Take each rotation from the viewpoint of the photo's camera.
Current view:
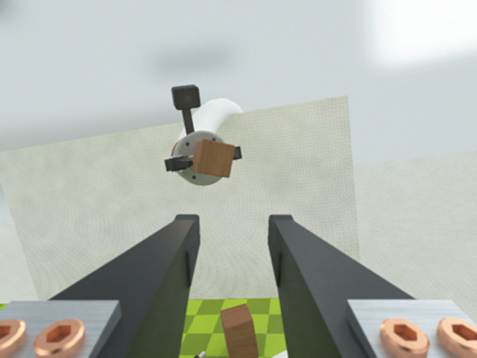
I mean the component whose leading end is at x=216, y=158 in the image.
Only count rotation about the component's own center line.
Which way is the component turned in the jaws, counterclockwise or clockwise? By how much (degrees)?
21 deg clockwise
